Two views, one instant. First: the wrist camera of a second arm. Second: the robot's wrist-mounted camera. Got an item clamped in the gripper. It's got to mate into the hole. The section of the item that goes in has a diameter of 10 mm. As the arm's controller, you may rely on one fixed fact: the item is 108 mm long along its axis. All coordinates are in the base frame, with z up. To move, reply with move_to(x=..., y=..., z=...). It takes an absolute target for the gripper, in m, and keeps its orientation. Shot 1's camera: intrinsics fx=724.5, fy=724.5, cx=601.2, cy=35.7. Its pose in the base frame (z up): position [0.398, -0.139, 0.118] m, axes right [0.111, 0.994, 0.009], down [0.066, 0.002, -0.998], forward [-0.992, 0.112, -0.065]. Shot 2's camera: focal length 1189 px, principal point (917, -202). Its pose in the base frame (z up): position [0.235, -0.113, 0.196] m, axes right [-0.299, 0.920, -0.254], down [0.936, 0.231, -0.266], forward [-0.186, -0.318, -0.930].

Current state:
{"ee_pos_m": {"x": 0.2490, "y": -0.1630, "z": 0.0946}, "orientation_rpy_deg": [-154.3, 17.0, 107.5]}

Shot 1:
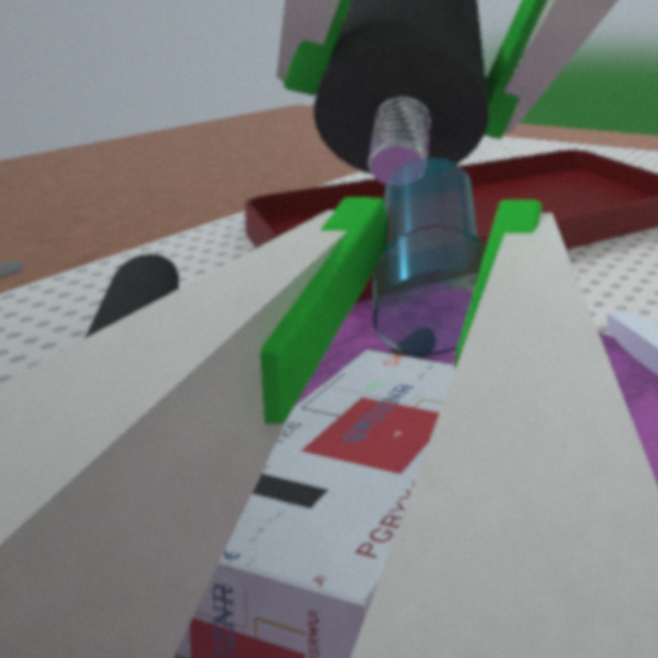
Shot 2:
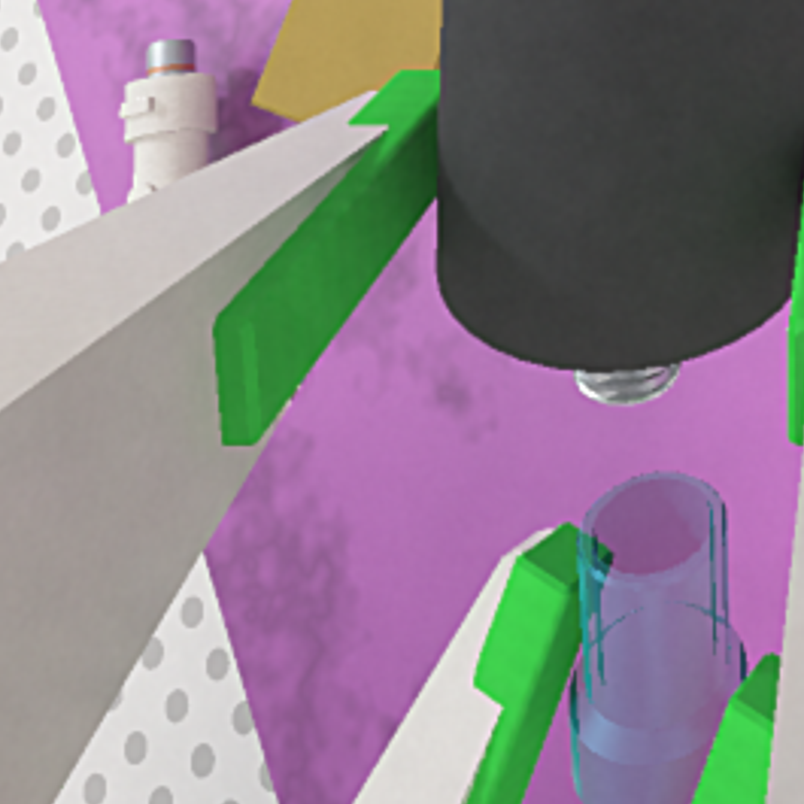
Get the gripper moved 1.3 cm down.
move_to(x=0.2490, y=-0.1630, z=0.0816)
